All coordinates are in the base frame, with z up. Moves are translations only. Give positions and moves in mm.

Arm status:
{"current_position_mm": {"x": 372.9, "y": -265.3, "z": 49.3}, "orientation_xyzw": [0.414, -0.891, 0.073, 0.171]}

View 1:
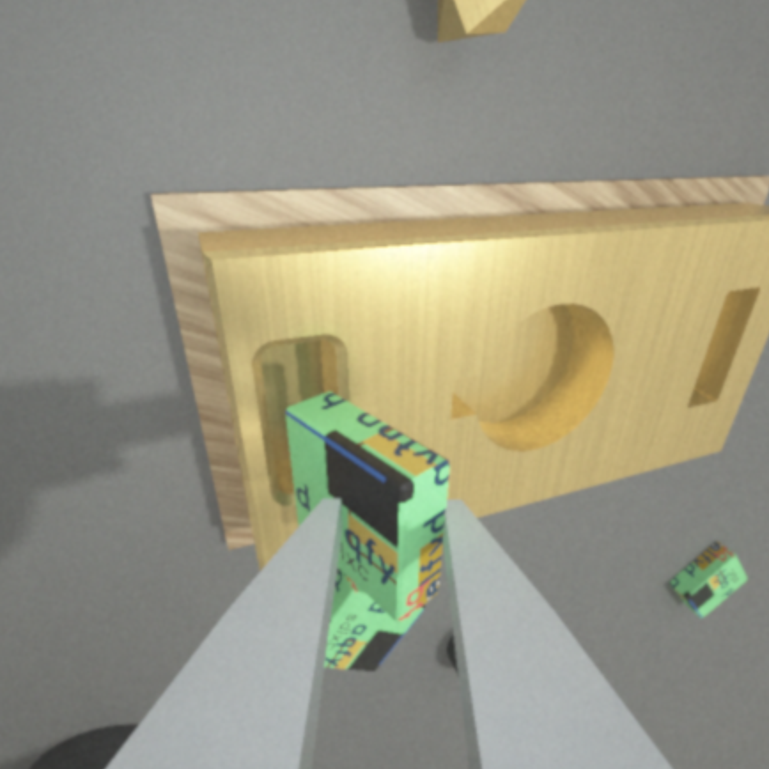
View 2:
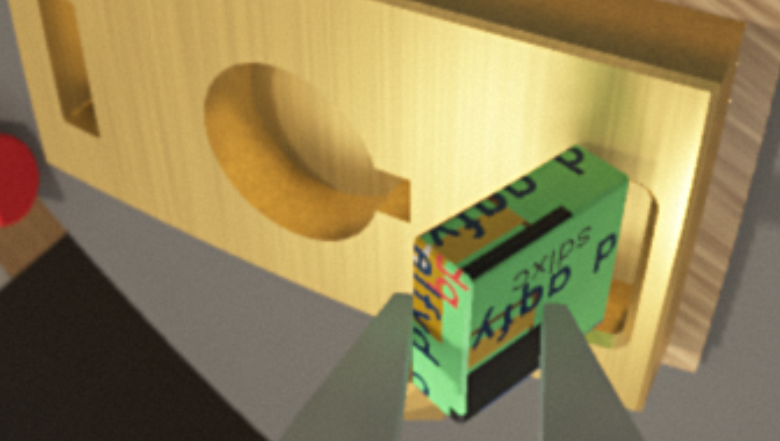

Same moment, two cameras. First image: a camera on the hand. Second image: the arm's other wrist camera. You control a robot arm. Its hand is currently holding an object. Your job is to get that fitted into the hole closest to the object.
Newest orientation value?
[0.414, -0.891, 0.073, 0.171]
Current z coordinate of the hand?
49.3
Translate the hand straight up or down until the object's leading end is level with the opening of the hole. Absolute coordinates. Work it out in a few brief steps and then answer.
Now at {"x": 372.9, "y": -265.3, "z": 49.3}
Move by {"x": 0.0, "y": 0.0, "z": -2.3}
x: 372.9 + 0.0 = 372.9
y: -265.3 + 0.0 = -265.3
z: 49.3 - 2.3 = 47.0
So: {"x": 372.9, "y": -265.3, "z": 47.0}
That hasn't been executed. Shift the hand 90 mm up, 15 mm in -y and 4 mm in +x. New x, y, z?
{"x": 376.9, "y": -280.3, "z": 139.3}
